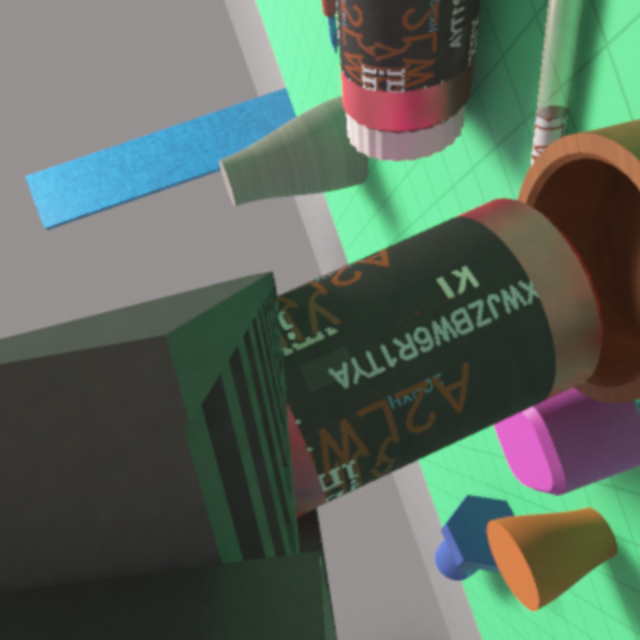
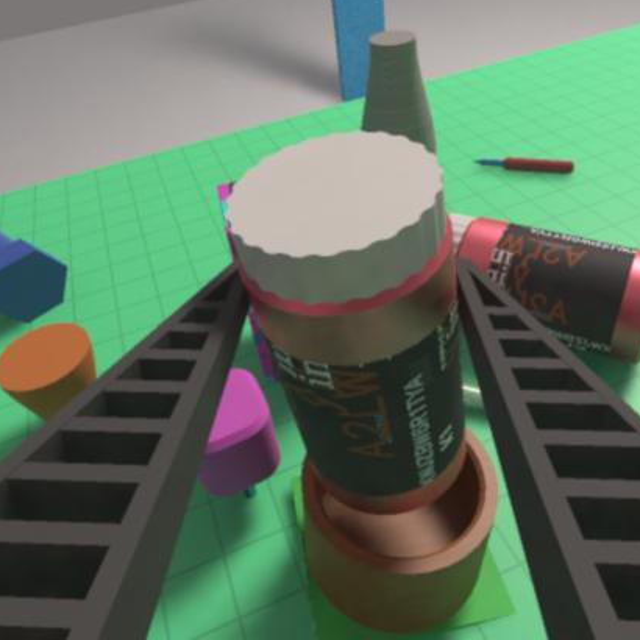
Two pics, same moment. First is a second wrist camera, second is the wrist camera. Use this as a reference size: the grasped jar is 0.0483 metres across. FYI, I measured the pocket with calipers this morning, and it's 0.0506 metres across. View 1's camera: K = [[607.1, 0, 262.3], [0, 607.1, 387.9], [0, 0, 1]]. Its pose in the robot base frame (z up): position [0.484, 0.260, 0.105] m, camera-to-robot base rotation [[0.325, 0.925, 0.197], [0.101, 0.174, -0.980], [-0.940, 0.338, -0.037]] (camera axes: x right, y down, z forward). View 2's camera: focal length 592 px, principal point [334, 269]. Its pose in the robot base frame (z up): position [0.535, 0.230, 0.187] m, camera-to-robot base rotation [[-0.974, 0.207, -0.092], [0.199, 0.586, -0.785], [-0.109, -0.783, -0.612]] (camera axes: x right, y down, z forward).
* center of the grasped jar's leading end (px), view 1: [534, 292]
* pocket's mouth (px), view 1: [581, 274]
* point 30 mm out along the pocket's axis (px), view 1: [457, 305]
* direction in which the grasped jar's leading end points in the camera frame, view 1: [0.91, -0.41, 0.05]
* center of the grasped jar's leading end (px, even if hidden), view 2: [387, 443]
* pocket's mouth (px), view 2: [398, 474]
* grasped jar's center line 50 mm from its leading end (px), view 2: [363, 334]
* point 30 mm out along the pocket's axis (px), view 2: [404, 411]
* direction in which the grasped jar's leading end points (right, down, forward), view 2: [0.18, 0.75, 0.64]
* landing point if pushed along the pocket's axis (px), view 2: [386, 459]
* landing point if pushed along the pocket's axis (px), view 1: [567, 283]

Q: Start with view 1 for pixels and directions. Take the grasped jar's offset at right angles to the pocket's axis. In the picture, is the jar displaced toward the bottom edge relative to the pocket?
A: Yes

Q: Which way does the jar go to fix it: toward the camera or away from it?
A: Toward the camera, 6.5 mm.

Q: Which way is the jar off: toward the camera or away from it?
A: Away from the camera, 6.5 mm.

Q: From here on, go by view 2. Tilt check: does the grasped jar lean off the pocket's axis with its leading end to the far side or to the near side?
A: far side
